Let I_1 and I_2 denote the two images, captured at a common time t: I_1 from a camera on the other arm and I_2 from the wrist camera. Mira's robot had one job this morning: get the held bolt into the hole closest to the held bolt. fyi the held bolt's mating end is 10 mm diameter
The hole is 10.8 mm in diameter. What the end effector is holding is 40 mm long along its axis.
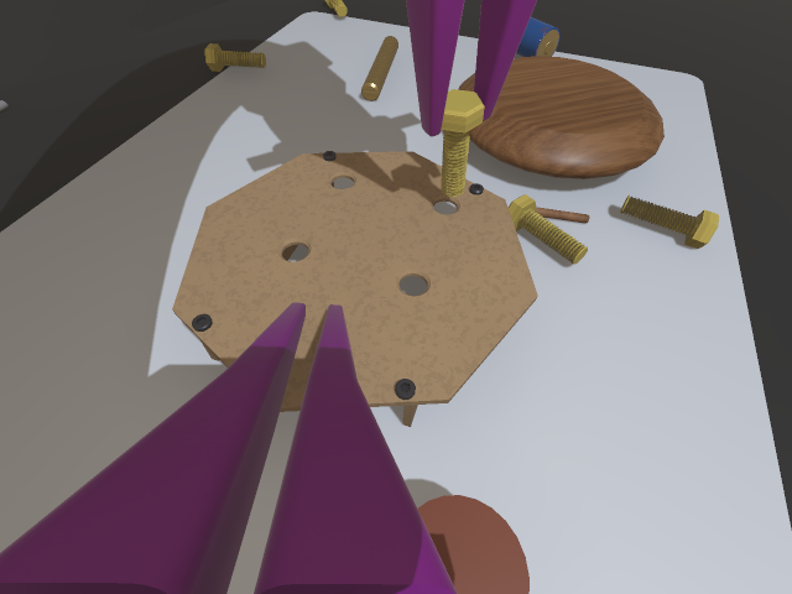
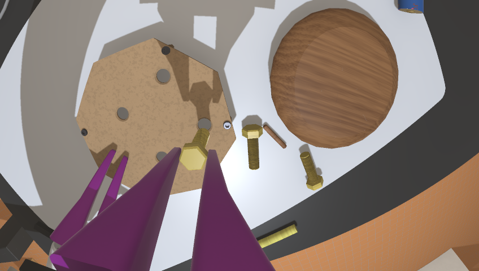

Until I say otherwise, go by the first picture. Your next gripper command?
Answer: Tilt the held bolt's back end 3° right and 3° away from the camera, pivoting on its tip. Move the held bolt 0.0021 m left and 0.0022 m away from the camera. Then guide it straight in.
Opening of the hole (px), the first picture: [445, 204]
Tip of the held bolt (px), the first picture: [452, 189]
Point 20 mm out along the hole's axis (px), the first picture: [450, 166]
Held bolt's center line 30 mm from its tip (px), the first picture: [457, 126]
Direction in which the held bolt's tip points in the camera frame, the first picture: [0.04, 0.61, 0.79]
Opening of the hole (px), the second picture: [204, 125]
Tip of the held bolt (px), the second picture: [203, 134]
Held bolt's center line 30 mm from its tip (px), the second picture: [195, 151]
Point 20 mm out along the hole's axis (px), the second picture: [201, 135]
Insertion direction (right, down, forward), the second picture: [-0.05, -0.39, 0.92]
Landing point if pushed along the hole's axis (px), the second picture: [204, 128]
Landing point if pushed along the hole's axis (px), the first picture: [449, 208]
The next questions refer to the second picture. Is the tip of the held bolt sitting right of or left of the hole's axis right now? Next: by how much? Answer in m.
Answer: Right, 0.0008 m
